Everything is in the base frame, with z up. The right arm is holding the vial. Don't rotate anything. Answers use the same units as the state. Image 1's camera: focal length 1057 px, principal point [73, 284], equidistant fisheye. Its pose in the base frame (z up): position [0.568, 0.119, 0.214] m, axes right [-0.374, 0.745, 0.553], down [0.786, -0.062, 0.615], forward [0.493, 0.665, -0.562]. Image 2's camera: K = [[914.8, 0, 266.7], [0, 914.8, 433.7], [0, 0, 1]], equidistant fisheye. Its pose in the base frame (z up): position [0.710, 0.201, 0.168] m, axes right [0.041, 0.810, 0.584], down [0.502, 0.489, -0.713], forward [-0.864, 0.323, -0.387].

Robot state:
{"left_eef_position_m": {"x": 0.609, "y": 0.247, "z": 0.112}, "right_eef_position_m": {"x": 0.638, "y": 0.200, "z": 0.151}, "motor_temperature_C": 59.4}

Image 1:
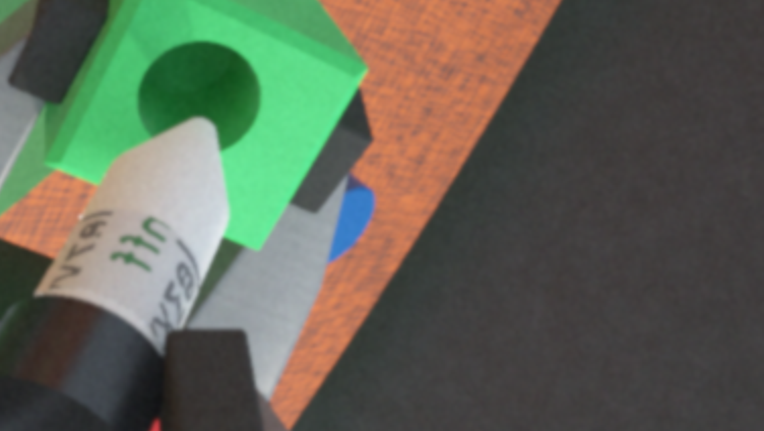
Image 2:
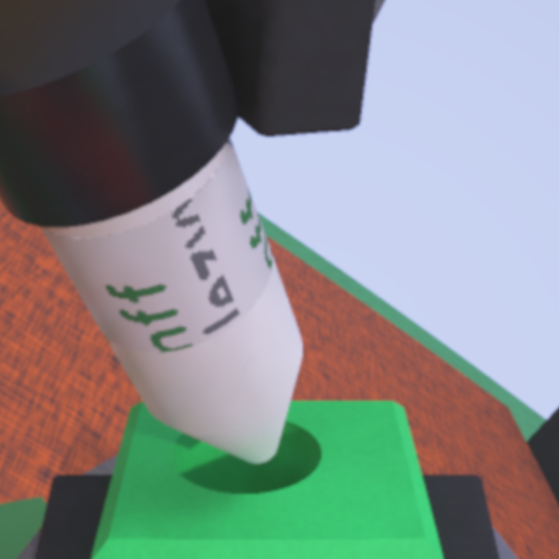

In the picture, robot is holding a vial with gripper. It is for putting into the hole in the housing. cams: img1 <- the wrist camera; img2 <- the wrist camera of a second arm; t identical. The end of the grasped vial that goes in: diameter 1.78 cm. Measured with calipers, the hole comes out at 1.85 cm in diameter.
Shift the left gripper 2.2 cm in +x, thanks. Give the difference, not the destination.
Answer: {"x": 0.022, "y": 0.000, "z": 0.000}
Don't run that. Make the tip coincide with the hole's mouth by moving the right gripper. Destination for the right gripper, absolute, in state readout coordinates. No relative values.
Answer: {"x": 0.635, "y": 0.200, "z": 0.148}
